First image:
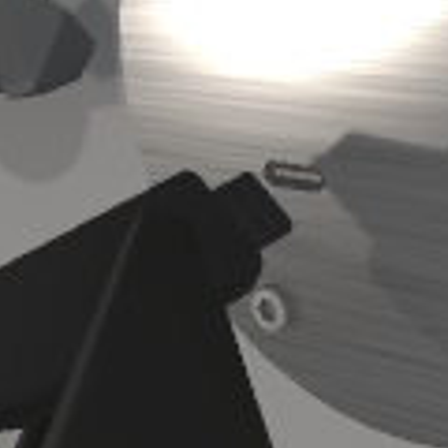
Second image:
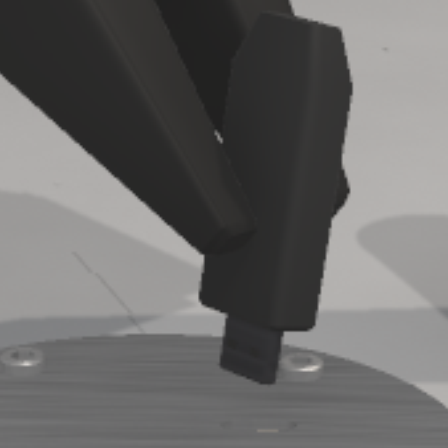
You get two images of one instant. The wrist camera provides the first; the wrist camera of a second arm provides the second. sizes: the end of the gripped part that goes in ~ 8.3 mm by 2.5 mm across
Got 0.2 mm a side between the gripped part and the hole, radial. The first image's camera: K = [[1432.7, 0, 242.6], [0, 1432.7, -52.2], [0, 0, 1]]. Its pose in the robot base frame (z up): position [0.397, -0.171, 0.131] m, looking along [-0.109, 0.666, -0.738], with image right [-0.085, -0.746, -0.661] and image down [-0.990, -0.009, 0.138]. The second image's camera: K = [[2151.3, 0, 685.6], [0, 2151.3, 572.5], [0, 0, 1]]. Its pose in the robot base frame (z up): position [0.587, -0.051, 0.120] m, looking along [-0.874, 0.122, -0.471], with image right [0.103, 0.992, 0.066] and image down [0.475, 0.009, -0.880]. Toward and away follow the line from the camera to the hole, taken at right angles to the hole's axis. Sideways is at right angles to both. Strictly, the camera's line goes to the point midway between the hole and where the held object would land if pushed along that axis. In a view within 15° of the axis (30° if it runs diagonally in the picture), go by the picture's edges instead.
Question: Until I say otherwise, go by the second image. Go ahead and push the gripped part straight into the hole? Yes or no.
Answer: No. Tilt the gripped part's back end 10° left and 10° toward the camera, pivoting on its leading end. Twist it 43° counterclockwise, as seen from its back end. Shift the gripped part 1 mm right and 1 mm toward the camera. Then push it straight in.
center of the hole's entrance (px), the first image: [293, 176]
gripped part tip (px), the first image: [269, 201]
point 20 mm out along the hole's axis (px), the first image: [166, 227]
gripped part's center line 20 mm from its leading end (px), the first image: [120, 285]
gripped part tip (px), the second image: [246, 375]
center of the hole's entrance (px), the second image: [258, 424]
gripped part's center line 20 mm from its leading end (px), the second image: [272, 204]
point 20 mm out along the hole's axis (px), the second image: [253, 262]
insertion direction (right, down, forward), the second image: [-0.07, 0.88, 0.47]
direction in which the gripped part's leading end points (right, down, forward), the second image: [-0.20, 0.94, 0.28]
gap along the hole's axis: 6 mm
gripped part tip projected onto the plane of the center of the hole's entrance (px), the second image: [248, 421]
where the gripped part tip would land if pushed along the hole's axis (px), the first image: [303, 187]
